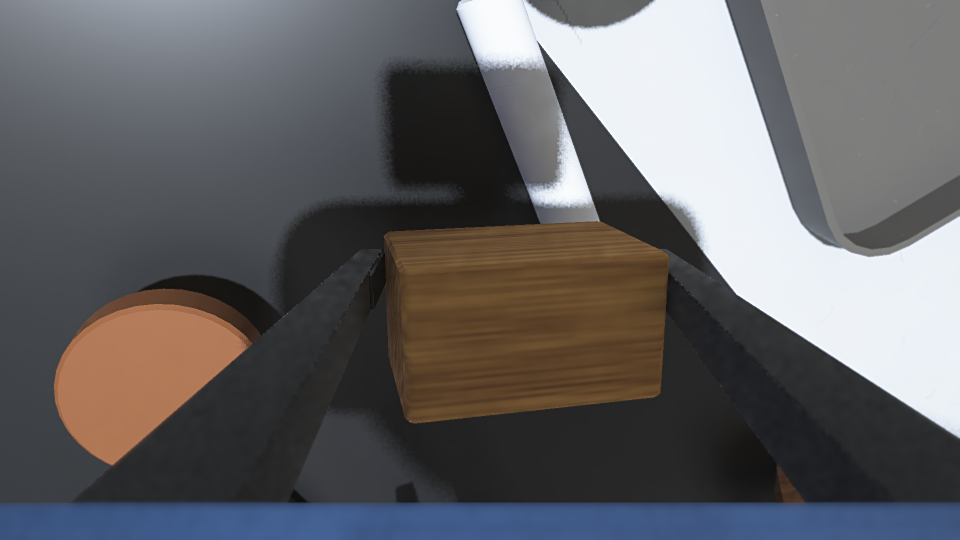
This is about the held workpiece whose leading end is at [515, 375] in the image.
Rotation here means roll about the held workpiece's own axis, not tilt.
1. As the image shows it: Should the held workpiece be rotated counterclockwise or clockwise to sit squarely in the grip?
clockwise

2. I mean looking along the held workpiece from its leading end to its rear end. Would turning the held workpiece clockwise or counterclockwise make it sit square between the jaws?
counterclockwise
